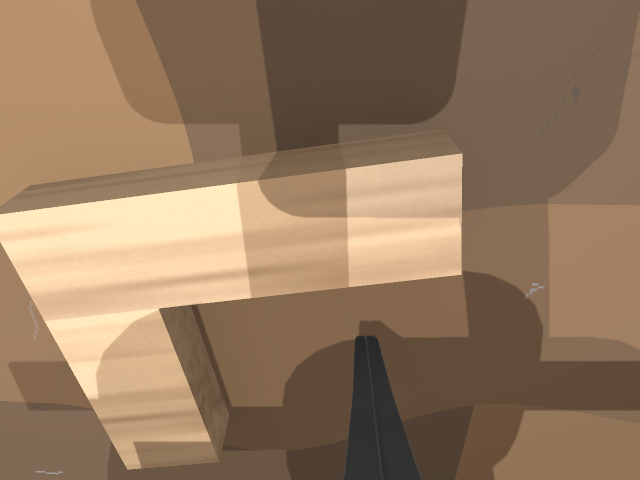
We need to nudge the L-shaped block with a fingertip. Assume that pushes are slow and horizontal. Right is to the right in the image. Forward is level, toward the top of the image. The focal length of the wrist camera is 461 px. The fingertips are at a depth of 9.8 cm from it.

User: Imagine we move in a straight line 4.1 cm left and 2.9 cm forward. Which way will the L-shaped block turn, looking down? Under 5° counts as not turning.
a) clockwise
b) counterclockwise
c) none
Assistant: b
